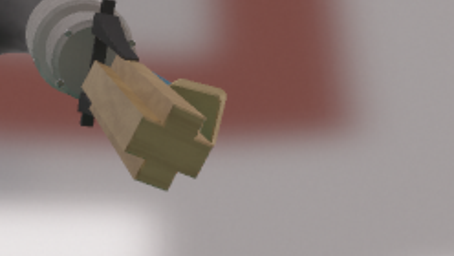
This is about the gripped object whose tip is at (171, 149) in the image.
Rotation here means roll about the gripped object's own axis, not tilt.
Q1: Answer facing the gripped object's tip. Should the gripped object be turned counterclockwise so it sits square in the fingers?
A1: yes
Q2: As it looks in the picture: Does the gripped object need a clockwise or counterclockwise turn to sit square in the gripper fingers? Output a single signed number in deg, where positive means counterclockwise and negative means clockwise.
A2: 17.1
